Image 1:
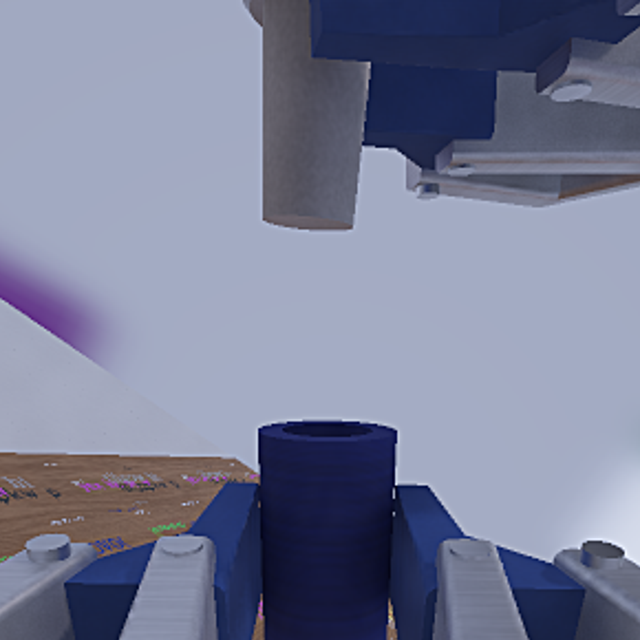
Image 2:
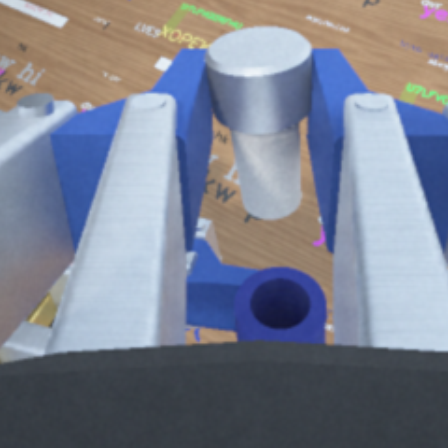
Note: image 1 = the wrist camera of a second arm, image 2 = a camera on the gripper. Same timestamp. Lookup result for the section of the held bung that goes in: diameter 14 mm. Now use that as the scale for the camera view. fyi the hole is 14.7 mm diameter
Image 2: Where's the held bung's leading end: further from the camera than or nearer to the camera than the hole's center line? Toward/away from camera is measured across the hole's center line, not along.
Further
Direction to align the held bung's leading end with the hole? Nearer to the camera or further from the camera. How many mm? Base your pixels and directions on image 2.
Nearer, 3.4 mm
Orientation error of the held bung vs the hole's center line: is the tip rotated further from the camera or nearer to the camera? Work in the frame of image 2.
Further
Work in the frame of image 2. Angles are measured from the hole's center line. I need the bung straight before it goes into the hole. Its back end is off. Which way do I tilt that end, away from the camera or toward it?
Away from the camera.
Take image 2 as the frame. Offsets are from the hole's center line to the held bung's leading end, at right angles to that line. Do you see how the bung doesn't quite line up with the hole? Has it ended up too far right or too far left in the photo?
It's ended up too far left.
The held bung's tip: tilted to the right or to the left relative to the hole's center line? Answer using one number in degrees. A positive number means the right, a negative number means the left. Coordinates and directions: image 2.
3
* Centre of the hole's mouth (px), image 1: (327, 429)
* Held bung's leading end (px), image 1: (308, 223)
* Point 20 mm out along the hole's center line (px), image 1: (328, 296)
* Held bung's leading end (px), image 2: (271, 198)
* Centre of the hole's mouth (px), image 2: (280, 302)
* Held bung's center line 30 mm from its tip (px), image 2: (260, 79)
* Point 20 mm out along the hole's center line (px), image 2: (279, 240)
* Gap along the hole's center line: 29.4 mm
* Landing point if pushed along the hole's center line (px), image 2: (274, 291)
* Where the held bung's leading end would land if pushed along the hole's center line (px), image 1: (308, 431)
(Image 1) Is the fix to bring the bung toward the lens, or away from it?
Away from the lens, 2.0 mm.
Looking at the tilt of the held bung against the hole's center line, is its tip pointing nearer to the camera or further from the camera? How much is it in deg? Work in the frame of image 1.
Further, 2°
